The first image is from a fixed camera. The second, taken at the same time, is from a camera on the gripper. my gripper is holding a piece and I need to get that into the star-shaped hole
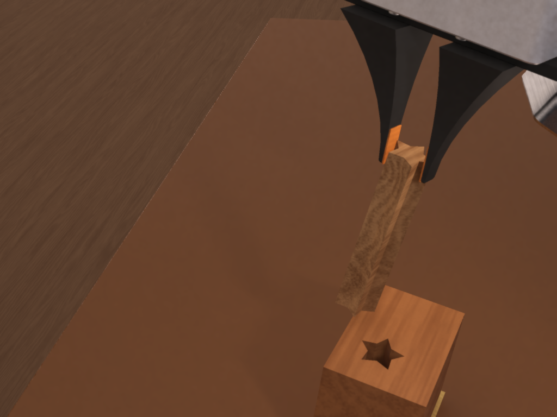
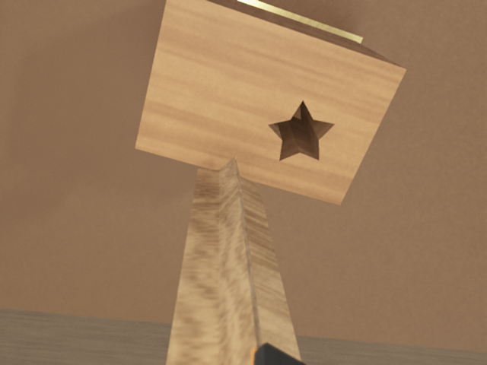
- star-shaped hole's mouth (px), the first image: [380, 352]
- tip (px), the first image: [354, 302]
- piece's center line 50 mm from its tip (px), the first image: [381, 232]
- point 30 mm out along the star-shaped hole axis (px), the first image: [391, 308]
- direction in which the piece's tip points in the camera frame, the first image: [-0.22, 0.78, 0.59]
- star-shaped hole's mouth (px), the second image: [300, 134]
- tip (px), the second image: [225, 186]
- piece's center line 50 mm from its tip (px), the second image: [228, 262]
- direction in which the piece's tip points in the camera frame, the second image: [-0.05, -0.35, 0.93]
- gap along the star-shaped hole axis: 0.0084 m
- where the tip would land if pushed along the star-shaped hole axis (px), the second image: [226, 175]
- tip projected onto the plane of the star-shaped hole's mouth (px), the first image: [352, 314]
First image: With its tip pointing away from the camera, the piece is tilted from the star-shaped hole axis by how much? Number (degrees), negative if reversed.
1
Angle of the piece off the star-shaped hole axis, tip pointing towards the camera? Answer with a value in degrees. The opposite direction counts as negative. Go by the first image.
-1
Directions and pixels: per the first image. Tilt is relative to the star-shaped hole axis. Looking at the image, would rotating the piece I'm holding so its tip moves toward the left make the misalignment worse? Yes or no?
Yes
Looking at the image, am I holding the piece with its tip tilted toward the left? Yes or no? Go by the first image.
Yes
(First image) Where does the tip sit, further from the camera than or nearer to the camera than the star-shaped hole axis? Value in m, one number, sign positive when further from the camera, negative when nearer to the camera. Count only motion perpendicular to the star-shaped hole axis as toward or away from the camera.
0.0245
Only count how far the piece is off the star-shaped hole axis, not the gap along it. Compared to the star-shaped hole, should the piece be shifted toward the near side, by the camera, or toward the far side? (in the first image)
Toward the near side, 24.5 mm.
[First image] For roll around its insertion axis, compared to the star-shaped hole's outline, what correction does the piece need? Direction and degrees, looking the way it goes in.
Counterclockwise 17°
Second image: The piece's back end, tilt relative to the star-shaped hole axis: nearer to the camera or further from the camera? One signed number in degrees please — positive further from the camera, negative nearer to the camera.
-6
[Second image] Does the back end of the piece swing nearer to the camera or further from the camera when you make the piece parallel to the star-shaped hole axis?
further
